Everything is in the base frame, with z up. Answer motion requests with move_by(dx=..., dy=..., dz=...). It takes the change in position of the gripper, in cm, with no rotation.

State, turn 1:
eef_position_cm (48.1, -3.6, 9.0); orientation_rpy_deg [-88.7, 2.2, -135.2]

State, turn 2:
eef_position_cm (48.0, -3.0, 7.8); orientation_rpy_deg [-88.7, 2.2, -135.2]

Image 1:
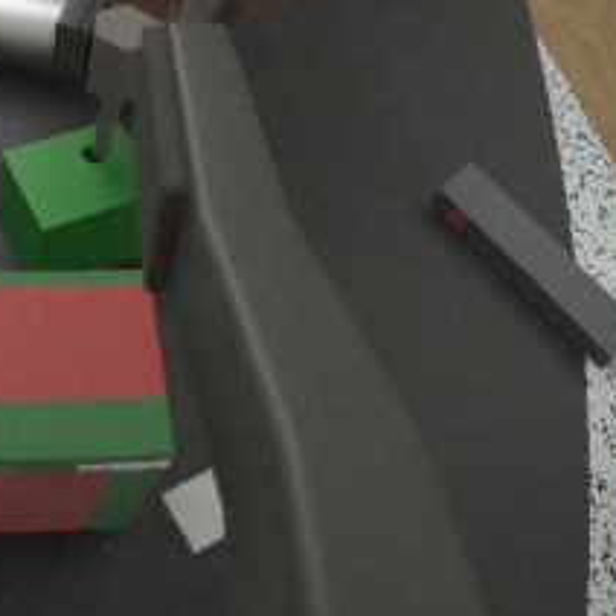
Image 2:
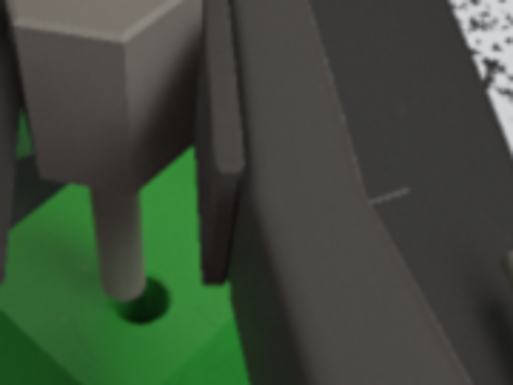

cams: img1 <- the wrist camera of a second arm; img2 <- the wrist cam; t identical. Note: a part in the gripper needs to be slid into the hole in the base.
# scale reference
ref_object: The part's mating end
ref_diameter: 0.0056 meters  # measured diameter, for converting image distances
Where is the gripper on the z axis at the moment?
7.8 cm
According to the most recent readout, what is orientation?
[-88.7, 2.2, -135.2]
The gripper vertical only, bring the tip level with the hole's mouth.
move_by(dx=0.0, dy=0.0, dz=-0.3)
